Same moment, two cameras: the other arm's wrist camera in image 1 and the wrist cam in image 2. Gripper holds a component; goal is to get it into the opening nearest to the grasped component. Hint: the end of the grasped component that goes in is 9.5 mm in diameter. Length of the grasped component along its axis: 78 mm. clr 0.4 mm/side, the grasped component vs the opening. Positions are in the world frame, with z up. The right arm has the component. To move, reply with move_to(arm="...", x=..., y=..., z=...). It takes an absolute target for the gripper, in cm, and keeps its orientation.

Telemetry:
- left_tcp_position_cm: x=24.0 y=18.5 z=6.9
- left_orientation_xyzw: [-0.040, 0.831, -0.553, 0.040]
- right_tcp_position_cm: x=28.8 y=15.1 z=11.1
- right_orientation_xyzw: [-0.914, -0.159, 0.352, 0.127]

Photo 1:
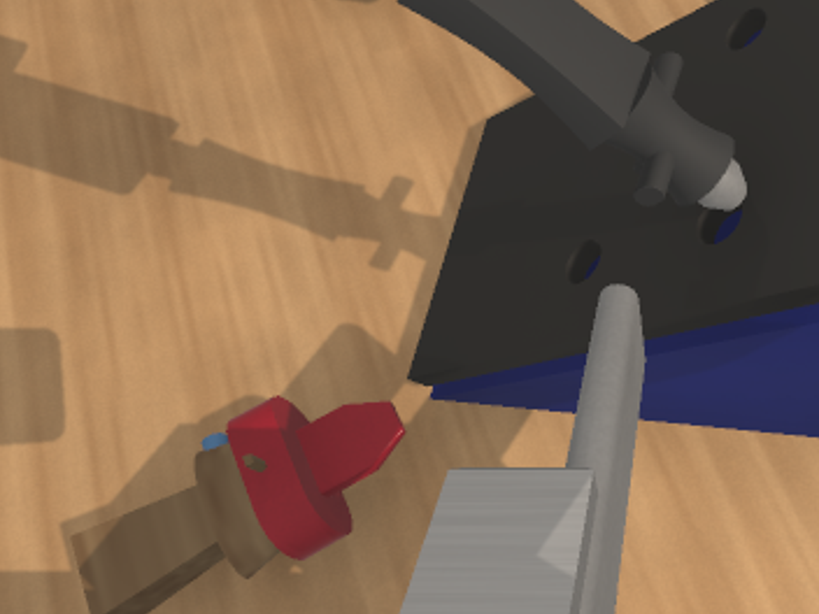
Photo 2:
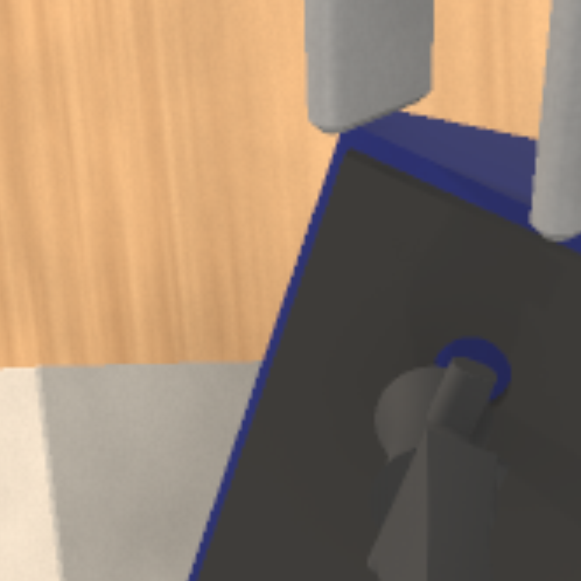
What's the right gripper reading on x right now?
28.8
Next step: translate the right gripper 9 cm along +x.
move_to(arm="right", x=37.8, y=15.1, z=11.1)
